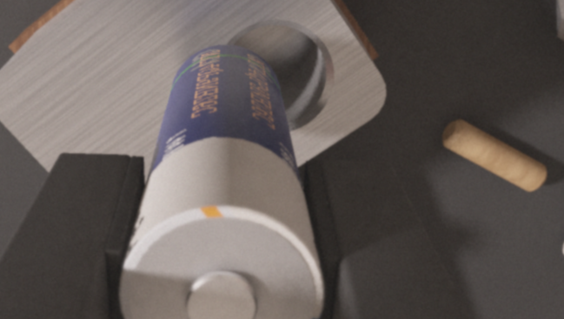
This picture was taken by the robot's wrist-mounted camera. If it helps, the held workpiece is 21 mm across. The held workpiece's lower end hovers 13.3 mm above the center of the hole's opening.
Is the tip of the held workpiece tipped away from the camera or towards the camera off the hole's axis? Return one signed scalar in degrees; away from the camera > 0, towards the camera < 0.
+2.8
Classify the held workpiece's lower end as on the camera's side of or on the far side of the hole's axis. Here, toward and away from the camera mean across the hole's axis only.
camera's side
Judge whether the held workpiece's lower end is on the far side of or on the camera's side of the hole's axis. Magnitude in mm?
camera's side, 1.2 mm
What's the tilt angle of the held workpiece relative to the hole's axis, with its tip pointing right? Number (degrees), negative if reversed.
-0.4
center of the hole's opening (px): (274, 79)
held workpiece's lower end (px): (225, 98)
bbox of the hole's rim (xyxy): [221, 26, 327, 127]
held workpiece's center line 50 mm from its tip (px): (223, 214)
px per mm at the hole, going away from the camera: 4.6
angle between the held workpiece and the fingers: 4.9°
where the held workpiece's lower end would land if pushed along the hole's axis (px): (226, 76)
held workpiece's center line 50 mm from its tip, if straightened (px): (222, 231)
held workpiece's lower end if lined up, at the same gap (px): (278, 101)
